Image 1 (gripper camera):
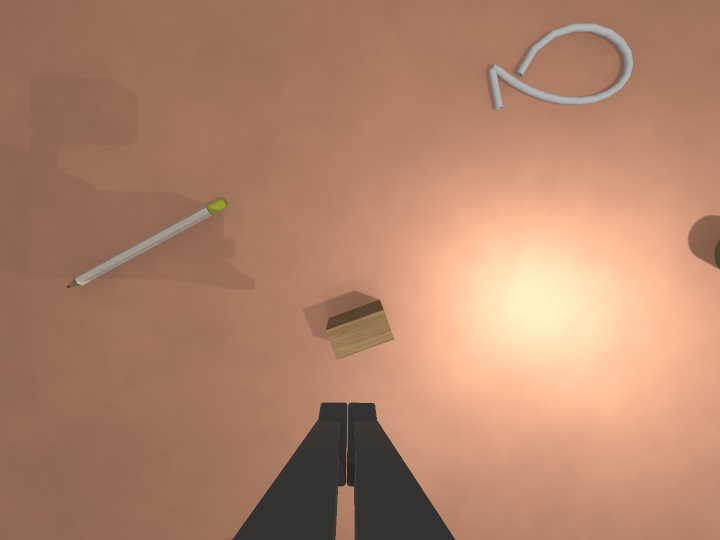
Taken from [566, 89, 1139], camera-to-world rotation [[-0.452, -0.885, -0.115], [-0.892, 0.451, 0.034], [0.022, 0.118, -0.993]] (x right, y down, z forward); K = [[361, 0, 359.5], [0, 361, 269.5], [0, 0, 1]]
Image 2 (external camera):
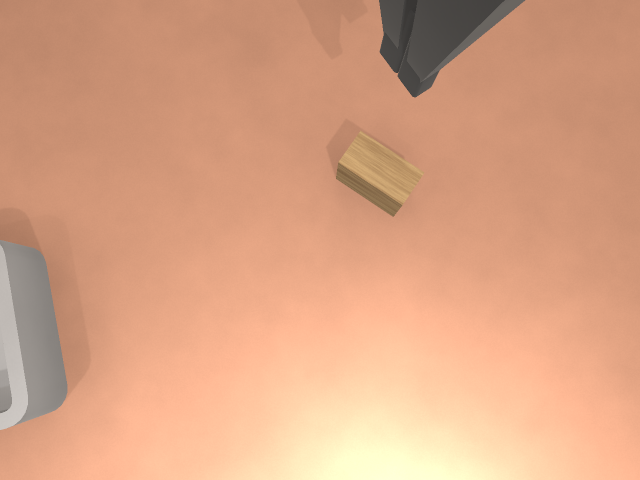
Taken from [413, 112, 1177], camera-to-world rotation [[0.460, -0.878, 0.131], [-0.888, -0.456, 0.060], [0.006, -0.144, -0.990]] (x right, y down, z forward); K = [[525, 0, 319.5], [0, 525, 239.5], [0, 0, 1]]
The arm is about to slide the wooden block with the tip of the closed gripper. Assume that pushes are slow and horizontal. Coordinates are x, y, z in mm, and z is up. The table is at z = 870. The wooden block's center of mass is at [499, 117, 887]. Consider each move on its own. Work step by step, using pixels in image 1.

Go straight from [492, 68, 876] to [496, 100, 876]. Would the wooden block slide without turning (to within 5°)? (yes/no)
Center of mass: [359, 328]
Path: [423, 302] to [381, 316]
The line of the push goes through the center of mass.
That leaves almost no lever to turn it.
Answer: yes

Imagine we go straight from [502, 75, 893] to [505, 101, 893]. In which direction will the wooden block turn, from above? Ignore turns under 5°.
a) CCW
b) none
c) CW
Center of mass: [359, 328]
Path: [412, 299] to [375, 312]
Looking along the push, its line passes 8 mm right of the center of mass.
Pushing on the right turns it counterclockwise.
Answer: a
